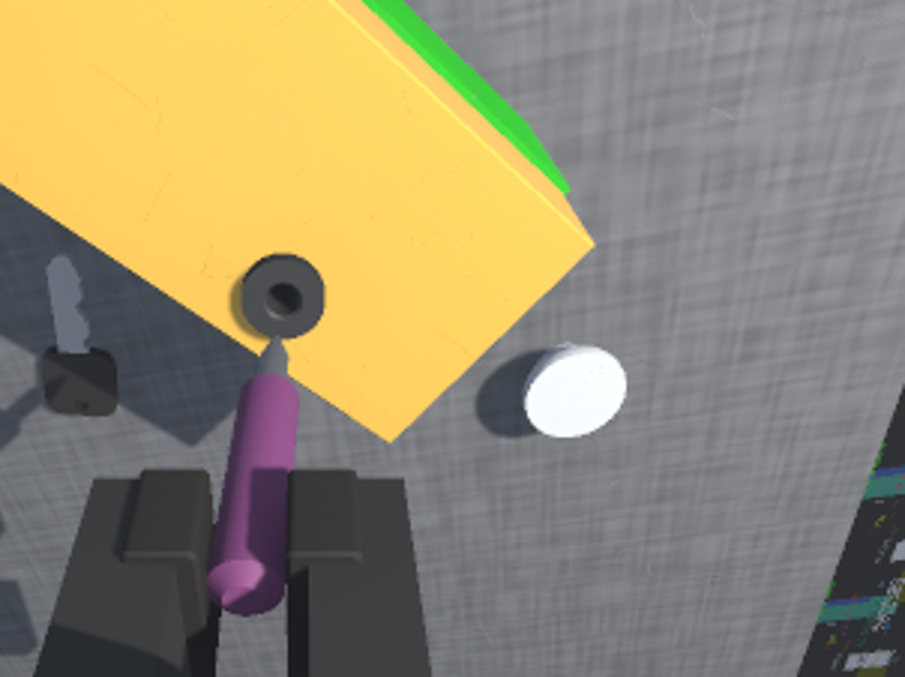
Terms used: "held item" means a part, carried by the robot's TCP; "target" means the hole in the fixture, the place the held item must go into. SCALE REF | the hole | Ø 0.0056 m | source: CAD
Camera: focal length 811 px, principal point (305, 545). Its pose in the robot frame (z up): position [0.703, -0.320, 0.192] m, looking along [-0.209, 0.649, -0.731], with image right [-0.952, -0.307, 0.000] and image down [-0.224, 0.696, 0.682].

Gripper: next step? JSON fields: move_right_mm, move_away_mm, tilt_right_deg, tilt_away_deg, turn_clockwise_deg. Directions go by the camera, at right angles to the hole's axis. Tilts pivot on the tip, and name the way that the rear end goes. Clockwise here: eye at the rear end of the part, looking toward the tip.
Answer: {"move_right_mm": 0.7, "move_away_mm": -2.2, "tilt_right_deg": 2, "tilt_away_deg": 0, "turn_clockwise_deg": 0}
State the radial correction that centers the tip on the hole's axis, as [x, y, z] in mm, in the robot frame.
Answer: [-0.1, -2.3, 0.0]
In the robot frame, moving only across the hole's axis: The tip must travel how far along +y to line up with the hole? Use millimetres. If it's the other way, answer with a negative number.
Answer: -2
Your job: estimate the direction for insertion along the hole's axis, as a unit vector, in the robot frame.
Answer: [0.00, 0.00, -1.00]
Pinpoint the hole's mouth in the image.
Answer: (282, 301)
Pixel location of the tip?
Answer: (277, 337)
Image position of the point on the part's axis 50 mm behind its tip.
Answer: (250, 550)
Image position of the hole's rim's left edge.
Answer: (266, 300)
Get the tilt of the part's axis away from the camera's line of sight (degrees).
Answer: 28°
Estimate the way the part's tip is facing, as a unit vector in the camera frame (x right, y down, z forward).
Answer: [0.04, -0.67, 0.74]
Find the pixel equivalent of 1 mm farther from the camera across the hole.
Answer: 5.7
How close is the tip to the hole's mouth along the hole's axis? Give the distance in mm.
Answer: 8 mm
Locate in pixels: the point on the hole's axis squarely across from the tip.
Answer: (281, 324)
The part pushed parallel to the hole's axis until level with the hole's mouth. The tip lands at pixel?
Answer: (278, 313)
